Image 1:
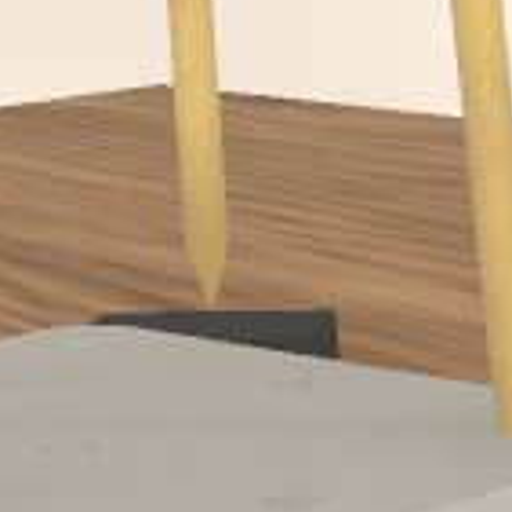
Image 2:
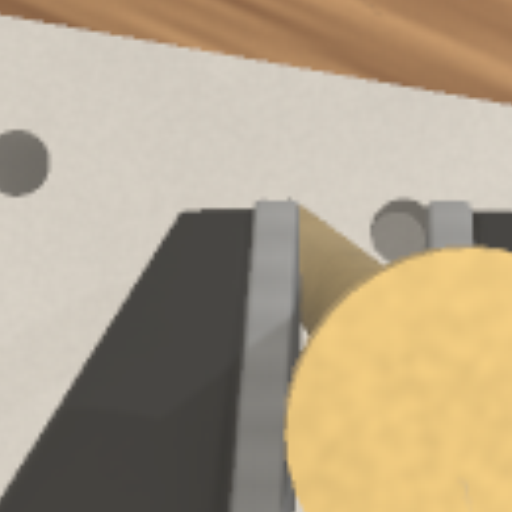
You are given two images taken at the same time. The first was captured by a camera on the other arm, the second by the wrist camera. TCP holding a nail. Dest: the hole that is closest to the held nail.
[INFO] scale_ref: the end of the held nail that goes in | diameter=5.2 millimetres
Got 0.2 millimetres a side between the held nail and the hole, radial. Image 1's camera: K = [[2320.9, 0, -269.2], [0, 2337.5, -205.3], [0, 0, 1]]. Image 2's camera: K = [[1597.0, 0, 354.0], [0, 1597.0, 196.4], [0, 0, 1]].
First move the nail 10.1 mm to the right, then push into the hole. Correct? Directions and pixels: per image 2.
Not yet. Swing the nail's back end 7° to the left and 6° toward the top of the picture, pivoting on its tip. Then make that move, and push it straight in.
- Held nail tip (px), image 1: (211, 304)
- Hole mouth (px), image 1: (290, 385)
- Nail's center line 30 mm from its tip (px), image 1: (193, 58)
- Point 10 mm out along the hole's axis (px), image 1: (280, 299)
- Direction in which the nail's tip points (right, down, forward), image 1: [0.10, 0.99, 0.13]
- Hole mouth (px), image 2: (403, 232)
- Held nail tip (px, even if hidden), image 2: (279, 229)
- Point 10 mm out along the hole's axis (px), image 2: (407, 228)
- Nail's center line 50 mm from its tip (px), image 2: (357, 312)
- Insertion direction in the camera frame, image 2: [0.00, 0.05, 1.00]
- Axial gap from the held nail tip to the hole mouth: 8.8 mm
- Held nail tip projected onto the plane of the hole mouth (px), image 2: (284, 232)
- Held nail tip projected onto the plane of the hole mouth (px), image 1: (218, 377)
